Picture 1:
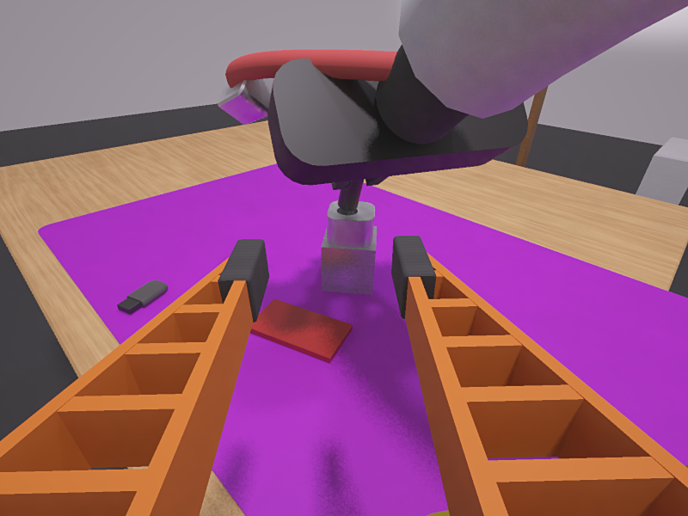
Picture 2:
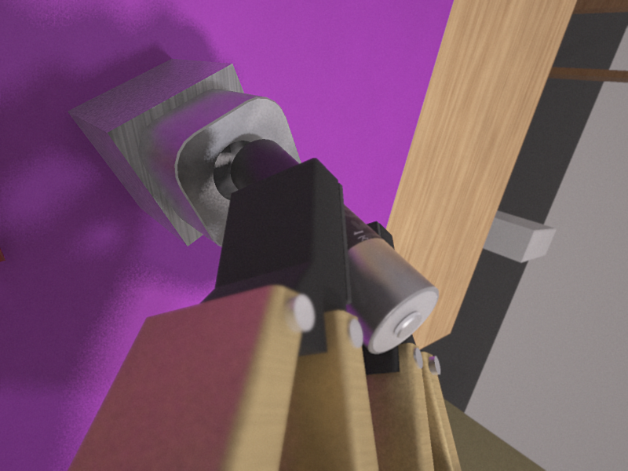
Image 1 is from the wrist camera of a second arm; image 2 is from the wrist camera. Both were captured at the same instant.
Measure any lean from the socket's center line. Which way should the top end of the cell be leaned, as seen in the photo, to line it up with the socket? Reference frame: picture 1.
Left
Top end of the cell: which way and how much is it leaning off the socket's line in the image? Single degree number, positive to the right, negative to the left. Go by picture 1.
8°
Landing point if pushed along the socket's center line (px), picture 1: (347, 208)
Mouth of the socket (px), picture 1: (347, 210)
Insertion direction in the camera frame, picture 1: [-0.02, 0.85, 0.53]
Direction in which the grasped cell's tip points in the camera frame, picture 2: [-0.54, -0.59, 0.60]
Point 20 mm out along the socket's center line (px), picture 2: (281, 189)
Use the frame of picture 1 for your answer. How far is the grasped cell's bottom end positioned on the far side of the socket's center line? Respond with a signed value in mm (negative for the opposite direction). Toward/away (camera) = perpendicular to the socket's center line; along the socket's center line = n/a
4.2
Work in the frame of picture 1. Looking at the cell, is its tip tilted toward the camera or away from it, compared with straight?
away
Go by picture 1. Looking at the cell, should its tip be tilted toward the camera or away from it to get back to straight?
toward
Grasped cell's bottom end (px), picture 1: (347, 205)
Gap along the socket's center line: 3.8 mm
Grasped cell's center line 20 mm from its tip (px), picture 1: (351, 186)
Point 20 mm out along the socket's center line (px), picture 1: (348, 189)
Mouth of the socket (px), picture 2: (241, 171)
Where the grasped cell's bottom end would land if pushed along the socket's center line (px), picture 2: (251, 163)
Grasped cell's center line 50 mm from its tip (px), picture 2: (359, 273)
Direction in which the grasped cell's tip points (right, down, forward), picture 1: [-0.17, 0.68, 0.71]
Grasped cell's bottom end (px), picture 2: (258, 166)
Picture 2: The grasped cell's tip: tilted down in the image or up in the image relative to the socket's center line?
Up
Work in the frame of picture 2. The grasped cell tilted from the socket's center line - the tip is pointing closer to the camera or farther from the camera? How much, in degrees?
Farther, 1°
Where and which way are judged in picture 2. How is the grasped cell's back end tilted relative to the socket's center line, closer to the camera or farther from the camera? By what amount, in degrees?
Closer, 1°
